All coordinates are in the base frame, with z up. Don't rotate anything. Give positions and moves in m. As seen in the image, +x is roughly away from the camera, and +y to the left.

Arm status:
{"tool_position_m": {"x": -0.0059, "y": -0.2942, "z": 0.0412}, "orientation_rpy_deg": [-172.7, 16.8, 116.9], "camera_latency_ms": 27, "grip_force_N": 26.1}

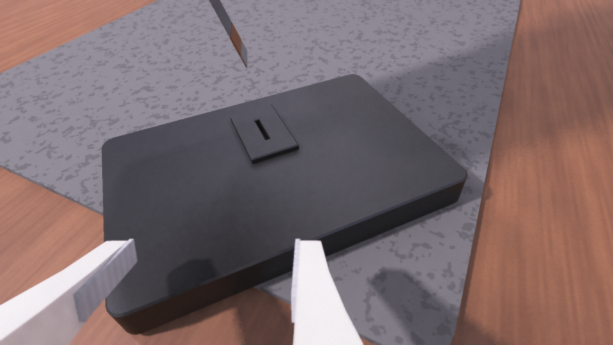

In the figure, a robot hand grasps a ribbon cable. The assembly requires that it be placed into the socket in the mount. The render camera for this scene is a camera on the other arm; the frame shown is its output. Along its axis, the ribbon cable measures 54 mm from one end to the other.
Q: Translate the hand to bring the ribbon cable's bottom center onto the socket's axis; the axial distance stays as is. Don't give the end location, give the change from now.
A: {"x": -0.0050, "y": -0.0021, "z": 0.0000}

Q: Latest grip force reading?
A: 26.1 N
